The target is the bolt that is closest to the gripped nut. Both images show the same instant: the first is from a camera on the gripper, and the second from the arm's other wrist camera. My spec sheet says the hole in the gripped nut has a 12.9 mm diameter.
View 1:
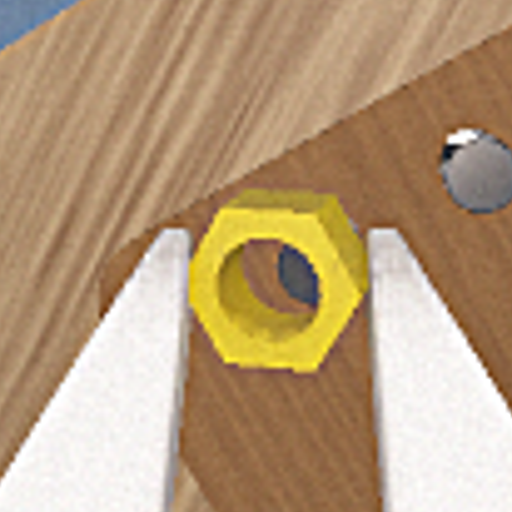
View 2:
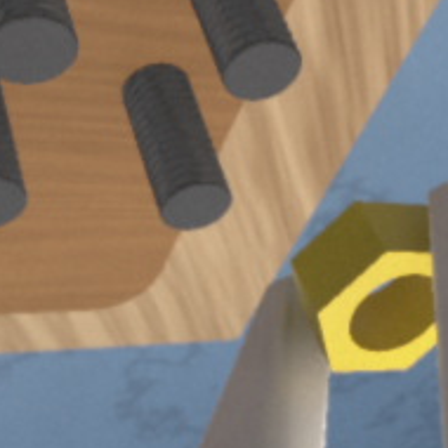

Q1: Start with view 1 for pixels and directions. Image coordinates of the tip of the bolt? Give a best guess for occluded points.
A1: x=315, y=268
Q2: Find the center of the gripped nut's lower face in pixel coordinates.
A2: x=290, y=265
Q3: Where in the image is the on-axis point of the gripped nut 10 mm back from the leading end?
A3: x=268, y=290
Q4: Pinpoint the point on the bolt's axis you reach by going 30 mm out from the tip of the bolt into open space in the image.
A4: x=296, y=306
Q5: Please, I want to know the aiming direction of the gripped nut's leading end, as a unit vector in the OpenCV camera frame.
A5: [0.26, -0.27, 0.93]
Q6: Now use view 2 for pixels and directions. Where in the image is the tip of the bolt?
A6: x=263, y=73
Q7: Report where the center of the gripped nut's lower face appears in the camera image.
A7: x=365, y=260
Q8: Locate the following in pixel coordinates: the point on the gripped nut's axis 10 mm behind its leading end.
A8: x=396, y=312
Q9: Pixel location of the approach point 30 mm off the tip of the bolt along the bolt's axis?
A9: x=333, y=239
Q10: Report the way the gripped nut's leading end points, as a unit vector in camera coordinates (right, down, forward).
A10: [-0.40, -0.63, 0.67]
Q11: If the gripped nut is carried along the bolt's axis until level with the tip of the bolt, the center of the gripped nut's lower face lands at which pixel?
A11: x=289, y=87
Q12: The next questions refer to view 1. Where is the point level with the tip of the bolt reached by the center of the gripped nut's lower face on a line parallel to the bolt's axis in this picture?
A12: x=311, y=232
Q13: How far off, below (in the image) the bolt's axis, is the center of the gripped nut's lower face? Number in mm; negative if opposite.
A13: -5.6
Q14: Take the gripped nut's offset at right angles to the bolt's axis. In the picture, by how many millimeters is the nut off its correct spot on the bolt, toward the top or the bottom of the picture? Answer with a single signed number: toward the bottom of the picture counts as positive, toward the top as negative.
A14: -5.6 mm
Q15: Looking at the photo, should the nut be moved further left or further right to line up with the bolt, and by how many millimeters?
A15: Further right, 0.6 mm
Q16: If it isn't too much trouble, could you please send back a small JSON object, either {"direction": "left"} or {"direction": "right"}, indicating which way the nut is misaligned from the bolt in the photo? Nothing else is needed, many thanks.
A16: {"direction": "left"}
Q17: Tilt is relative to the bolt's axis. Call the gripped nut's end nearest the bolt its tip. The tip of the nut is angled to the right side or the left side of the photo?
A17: It is angled to the right side.
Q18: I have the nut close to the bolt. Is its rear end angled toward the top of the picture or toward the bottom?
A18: Bottom
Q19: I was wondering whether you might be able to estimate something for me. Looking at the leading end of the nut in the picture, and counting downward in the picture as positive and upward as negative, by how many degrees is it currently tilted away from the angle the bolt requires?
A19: -8°
